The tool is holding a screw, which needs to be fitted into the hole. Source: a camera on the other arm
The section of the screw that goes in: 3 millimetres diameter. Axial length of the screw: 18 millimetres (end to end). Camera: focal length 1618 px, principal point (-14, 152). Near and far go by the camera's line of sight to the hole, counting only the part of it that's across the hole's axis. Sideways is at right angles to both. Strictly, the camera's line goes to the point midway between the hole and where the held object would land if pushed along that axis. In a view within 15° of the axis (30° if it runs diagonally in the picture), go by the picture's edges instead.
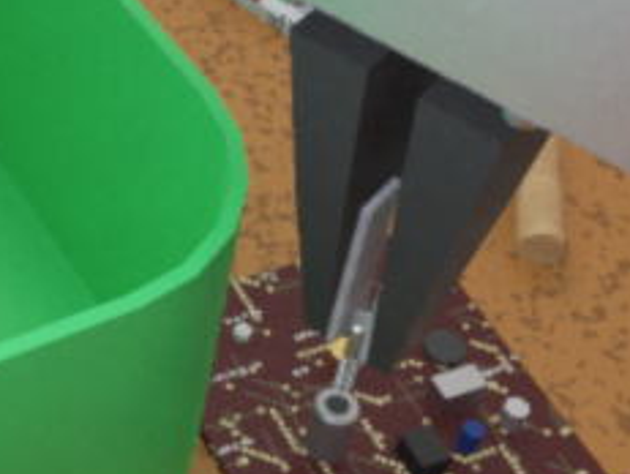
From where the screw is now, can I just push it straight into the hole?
Yes. It's lined up and straight, so slide it straight in.
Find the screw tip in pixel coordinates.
(342, 386)
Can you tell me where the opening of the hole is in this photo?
(337, 404)
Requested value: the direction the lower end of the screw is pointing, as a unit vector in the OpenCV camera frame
[-0.03, 0.71, 0.70]
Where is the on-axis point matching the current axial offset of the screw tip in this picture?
(342, 387)
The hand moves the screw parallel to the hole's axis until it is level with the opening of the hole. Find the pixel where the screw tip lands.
(337, 404)
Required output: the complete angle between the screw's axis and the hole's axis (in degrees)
0°
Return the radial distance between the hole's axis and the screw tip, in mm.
0.1 mm
